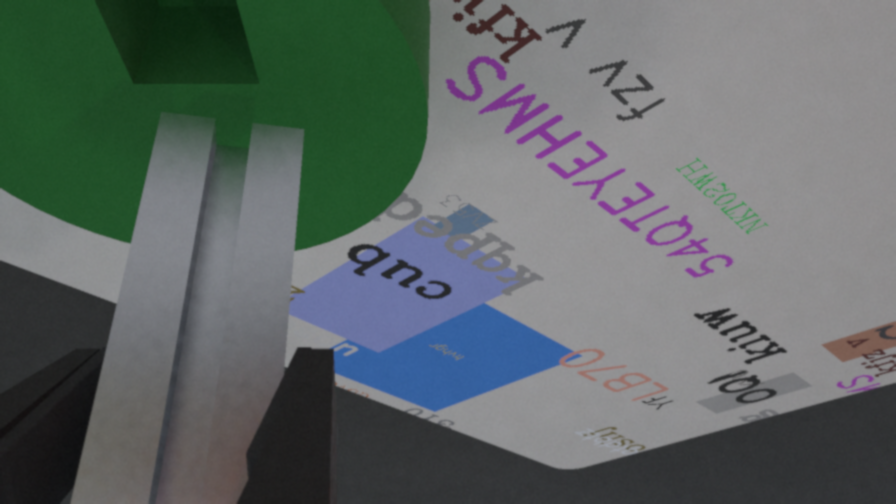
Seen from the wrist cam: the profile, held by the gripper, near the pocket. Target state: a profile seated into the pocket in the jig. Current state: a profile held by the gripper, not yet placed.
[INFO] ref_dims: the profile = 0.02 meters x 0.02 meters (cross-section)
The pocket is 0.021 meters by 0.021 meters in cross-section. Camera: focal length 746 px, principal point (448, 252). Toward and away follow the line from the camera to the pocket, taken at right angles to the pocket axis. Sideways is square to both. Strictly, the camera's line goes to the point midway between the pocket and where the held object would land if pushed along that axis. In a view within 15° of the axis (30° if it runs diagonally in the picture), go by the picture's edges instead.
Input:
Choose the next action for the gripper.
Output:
Tilt the profile's rear end 2° left, pivoting on its tip. Turn it 13° counterclockwise, as seen from its rear end. Shift the profile 12.8 mm left and 7.4 mm towards the camera. Then guide it straight in.
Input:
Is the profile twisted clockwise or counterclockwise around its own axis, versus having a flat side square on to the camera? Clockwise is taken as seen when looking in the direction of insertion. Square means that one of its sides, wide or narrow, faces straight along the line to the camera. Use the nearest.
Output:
counterclockwise
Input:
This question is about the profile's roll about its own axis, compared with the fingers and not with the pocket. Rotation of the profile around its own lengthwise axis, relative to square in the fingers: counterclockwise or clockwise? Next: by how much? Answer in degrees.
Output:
13° clockwise
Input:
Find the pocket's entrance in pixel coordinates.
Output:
(177, 33)
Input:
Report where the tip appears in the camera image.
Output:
(234, 165)
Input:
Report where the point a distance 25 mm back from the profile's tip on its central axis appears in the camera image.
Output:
(213, 304)
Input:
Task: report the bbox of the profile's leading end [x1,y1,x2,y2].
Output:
[161, 111, 304, 210]
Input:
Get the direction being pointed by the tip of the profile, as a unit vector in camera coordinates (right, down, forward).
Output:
[-0.05, -0.83, 0.56]
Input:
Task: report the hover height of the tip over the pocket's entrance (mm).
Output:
16.4
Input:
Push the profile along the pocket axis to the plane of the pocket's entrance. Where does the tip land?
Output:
(250, 90)
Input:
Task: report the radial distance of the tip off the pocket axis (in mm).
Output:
14.8
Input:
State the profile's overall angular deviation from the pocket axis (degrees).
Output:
3
